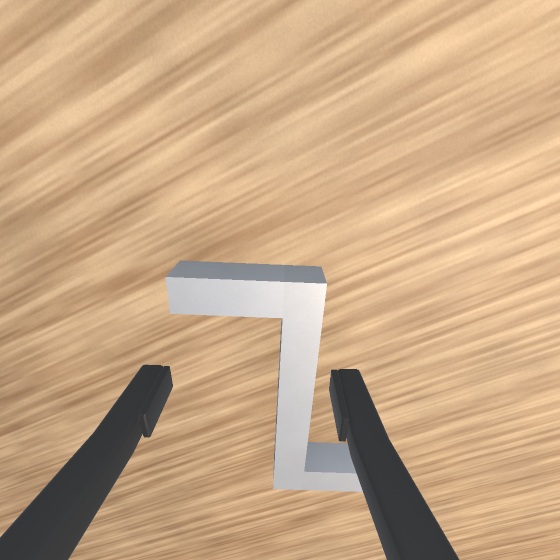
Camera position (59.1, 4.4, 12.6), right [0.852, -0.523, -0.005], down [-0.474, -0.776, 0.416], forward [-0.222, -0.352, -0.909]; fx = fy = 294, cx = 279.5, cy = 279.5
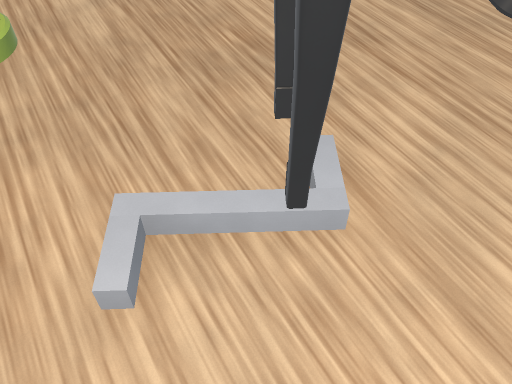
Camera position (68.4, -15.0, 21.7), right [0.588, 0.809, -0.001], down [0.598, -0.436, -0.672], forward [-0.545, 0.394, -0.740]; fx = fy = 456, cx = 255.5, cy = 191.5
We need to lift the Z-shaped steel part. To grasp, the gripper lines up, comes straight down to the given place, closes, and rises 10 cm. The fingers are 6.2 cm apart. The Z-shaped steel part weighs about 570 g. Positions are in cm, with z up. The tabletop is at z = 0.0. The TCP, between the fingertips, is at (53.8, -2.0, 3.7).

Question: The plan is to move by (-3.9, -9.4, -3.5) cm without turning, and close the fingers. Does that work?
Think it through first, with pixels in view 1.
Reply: Open fingertips: (238, 458) and (335, 460)
Their height above the table: 0.2 cm
Way in: a finger hits the Z-shaped steel part at (340, 491).
Answer: No
